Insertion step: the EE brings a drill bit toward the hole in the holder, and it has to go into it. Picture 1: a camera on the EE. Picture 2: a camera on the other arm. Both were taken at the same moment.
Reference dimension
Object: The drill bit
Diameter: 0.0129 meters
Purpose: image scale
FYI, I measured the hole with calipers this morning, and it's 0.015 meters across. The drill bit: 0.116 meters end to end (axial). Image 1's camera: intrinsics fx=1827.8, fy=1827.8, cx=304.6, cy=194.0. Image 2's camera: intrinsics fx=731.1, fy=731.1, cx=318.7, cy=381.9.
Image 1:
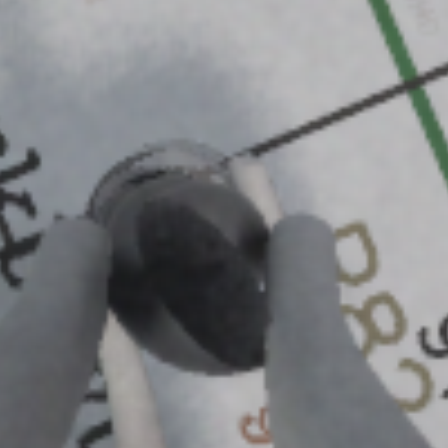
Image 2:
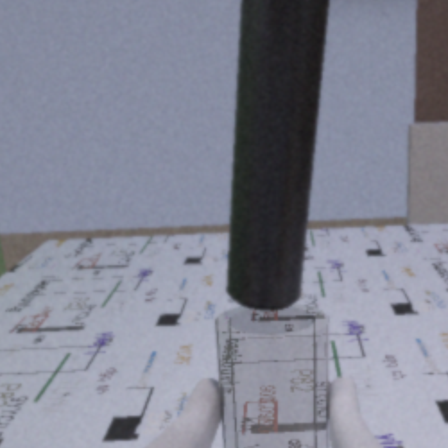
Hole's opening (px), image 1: (161, 226)
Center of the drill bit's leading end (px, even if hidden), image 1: (142, 218)
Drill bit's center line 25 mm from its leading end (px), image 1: (150, 226)
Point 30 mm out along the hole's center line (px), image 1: (141, 238)
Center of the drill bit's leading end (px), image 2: (263, 300)
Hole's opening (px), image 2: (272, 319)
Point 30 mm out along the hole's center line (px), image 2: (265, 137)
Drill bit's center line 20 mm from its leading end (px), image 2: (271, 183)
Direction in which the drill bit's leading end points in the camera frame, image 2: [-0.10, 0.89, 0.44]
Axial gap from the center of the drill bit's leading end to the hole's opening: 3 mm
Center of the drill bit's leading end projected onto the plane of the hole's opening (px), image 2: (263, 316)
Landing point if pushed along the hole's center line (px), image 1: (144, 217)
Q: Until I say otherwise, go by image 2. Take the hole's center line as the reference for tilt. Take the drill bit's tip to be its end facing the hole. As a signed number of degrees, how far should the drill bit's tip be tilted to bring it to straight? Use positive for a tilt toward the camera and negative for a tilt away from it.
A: +3°
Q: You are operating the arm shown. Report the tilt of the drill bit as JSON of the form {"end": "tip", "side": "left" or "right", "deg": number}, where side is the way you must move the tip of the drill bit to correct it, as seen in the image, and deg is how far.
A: {"end": "tip", "side": "right", "deg": 6}
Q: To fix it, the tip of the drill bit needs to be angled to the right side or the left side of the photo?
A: It needs to be angled to the right side.
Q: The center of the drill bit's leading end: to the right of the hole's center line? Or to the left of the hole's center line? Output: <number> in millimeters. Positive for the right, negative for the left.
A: -1
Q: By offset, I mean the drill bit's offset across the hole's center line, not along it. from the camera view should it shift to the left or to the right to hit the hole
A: to the right
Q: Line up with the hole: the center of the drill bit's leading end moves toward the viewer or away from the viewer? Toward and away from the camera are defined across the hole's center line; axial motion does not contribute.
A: Toward
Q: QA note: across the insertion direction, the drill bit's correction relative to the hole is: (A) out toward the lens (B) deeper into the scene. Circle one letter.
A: A
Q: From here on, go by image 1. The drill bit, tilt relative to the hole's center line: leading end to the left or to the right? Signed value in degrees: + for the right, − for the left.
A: -7
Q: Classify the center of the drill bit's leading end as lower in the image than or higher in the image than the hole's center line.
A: Higher
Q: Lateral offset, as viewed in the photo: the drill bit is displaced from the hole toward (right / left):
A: Left
